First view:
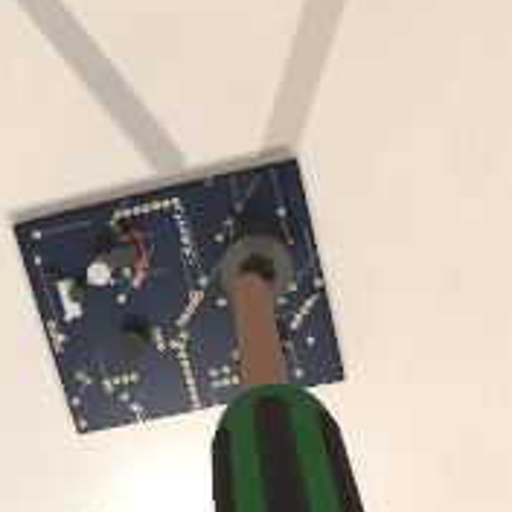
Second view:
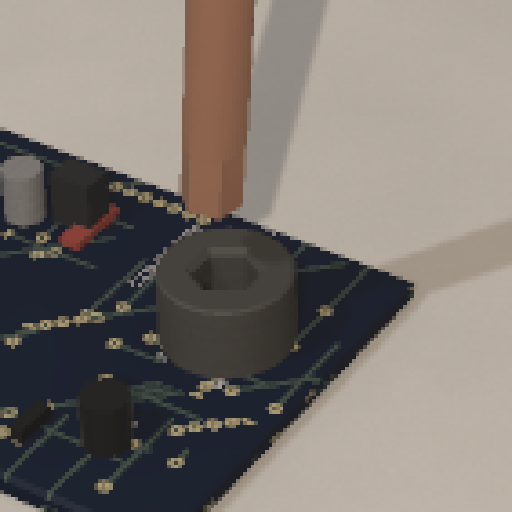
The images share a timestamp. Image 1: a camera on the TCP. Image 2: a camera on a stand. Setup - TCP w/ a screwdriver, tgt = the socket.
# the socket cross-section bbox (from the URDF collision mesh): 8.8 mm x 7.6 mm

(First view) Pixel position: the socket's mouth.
(256, 271)
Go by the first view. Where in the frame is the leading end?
(250, 288)
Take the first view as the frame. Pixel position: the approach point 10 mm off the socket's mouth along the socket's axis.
(255, 283)
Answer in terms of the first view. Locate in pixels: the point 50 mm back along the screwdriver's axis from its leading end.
(262, 363)
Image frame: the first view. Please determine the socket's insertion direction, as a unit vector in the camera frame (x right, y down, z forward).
[0.00, -0.46, 0.89]
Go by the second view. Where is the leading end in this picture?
(211, 201)
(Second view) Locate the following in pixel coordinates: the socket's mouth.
(225, 268)
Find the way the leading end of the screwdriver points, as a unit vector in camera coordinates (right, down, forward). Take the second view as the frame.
[-0.05, 0.74, 0.67]
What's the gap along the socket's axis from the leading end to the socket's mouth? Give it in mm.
10.7 mm
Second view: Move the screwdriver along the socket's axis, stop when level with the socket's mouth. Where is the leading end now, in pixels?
(213, 267)
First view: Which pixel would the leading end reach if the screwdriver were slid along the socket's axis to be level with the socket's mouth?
(251, 274)
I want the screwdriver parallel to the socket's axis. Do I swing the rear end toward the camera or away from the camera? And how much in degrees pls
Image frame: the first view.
Away, 1 deg
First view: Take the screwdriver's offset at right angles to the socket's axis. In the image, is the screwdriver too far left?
Yes
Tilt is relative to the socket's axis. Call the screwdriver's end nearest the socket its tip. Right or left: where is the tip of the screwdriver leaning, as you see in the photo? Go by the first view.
left
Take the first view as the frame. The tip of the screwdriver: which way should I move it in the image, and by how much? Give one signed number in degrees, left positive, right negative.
-5°
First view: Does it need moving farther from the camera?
No.
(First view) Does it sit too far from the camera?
Yes.
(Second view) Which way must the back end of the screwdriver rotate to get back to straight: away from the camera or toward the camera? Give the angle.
Away from the camera, 3°
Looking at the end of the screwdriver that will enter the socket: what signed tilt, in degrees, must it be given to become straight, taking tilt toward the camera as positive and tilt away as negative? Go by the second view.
3°
